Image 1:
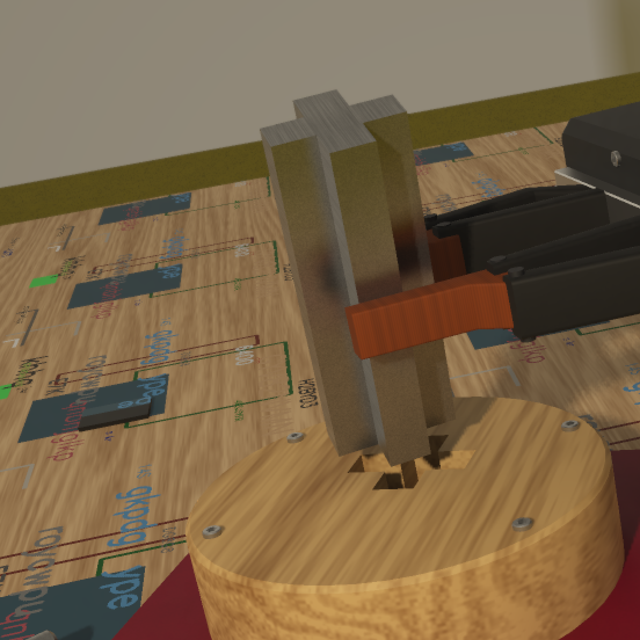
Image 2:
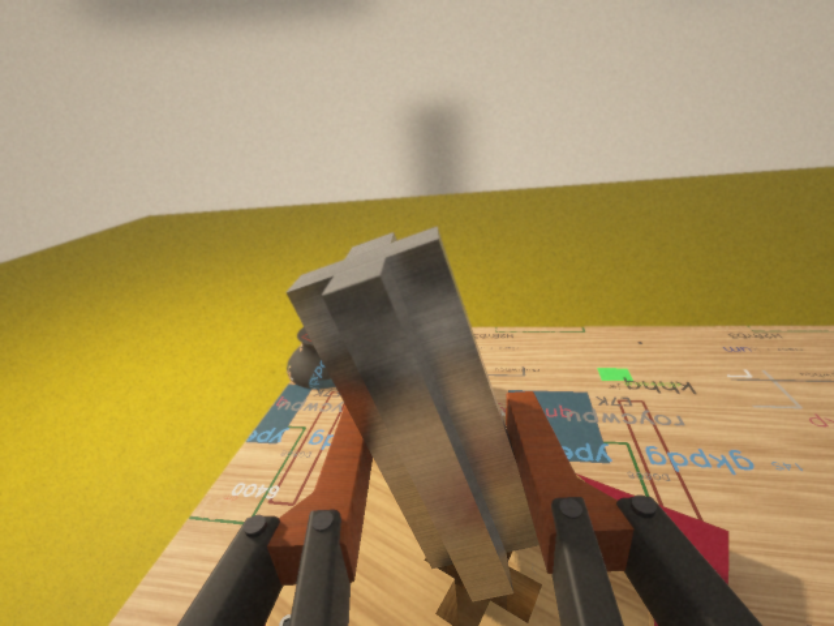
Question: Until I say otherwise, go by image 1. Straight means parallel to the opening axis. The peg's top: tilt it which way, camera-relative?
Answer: Away from the camera.
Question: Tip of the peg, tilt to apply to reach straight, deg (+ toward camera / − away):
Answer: 14°
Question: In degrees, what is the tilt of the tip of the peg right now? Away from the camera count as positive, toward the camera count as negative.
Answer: +14°
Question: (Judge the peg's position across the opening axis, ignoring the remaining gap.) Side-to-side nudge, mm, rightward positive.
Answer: 4.0 mm
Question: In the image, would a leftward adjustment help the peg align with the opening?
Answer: No
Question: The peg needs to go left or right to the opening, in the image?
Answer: Right
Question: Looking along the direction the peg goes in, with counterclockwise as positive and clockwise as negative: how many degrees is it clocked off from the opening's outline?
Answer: 34°
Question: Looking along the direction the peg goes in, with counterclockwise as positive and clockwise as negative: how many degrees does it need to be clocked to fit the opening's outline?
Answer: -34°
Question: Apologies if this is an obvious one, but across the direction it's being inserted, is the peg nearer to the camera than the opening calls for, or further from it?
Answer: further
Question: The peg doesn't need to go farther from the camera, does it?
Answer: No, it doesn't.
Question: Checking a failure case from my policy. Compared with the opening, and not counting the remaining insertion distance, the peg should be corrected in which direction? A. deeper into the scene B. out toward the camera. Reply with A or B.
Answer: B
